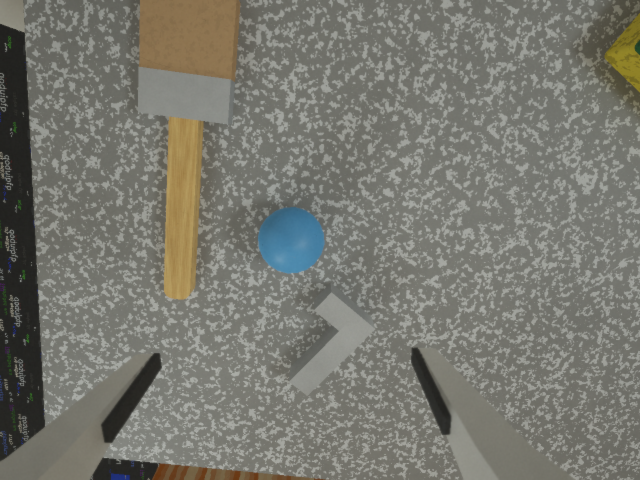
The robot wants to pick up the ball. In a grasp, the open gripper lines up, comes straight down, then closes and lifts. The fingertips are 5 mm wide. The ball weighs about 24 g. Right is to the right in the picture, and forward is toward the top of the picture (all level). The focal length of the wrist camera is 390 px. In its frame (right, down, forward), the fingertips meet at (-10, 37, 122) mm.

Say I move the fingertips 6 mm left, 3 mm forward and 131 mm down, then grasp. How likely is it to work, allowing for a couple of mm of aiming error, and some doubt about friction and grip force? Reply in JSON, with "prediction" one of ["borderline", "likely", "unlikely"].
{"prediction": "likely"}

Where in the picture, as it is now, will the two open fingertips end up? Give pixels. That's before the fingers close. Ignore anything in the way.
(229, 241) and (352, 239)

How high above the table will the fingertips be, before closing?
25 mm

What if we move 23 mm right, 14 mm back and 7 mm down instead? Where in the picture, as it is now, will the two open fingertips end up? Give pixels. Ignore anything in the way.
(242, 383) and (470, 378)

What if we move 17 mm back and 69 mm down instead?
(217, 313) and (375, 310)
